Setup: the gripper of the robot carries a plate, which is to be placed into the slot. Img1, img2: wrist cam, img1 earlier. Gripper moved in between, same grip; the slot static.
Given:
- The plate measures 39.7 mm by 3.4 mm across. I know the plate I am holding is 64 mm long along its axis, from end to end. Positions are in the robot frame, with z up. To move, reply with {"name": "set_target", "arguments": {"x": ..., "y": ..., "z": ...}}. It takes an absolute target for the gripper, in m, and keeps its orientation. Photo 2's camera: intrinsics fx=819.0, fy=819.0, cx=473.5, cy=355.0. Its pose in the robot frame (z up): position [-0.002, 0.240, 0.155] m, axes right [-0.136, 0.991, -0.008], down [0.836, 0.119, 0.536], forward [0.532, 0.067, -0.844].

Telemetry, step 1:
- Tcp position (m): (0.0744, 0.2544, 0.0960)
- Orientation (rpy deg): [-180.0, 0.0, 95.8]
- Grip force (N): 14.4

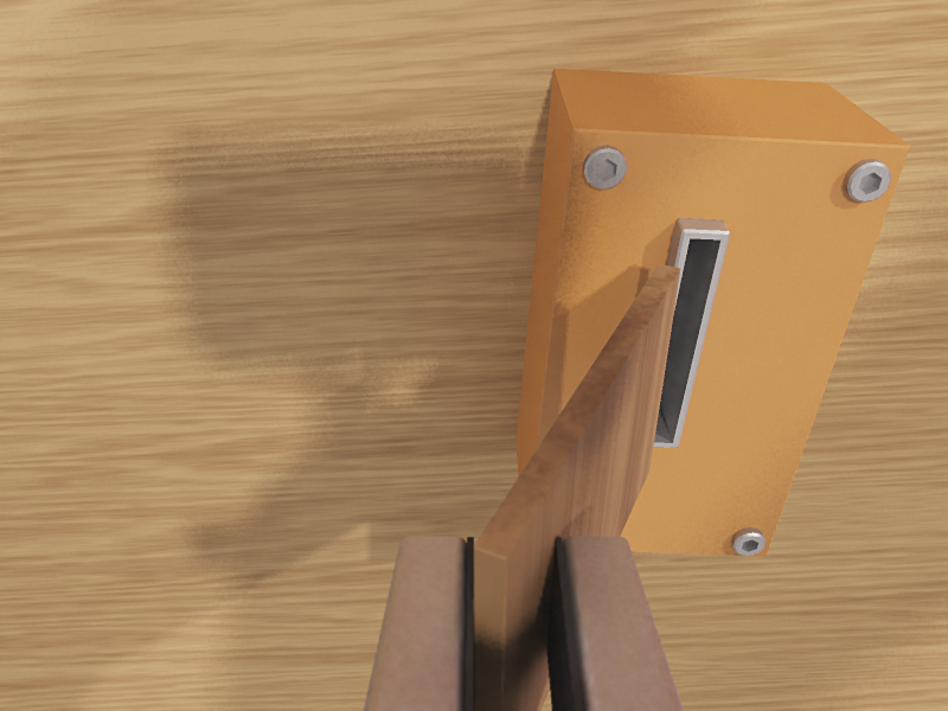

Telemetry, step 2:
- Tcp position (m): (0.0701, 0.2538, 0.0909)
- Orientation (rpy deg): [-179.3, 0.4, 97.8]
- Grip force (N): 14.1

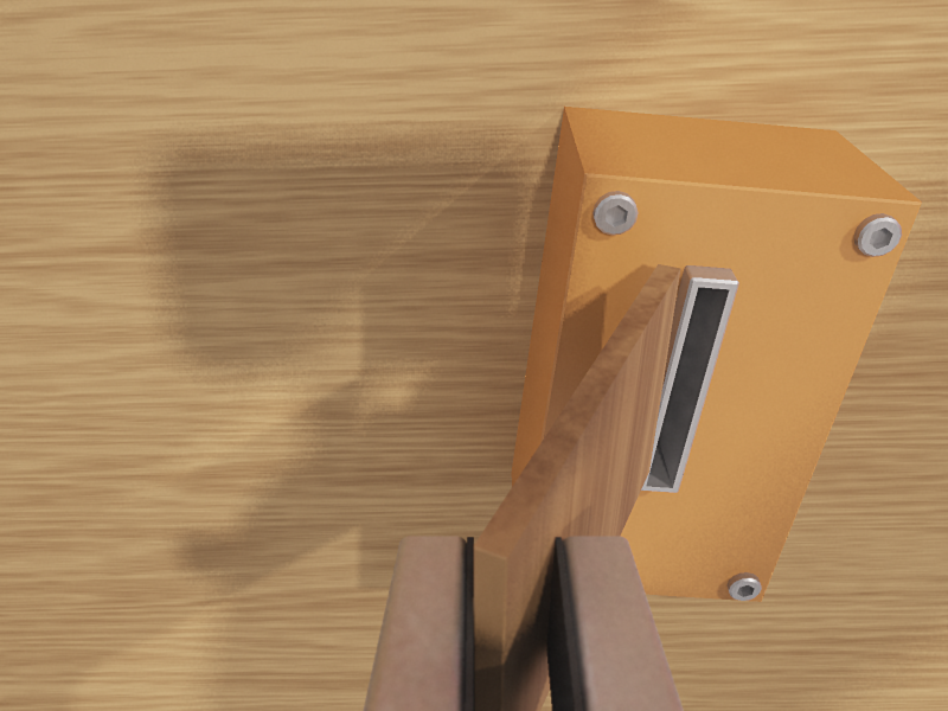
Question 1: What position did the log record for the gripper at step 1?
(0.0744, 0.2544, 0.0960)
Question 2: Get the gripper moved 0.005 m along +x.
{"name": "set_target", "arguments": {"x": 0.0751, "y": 0.2538, "z": 0.0909}}
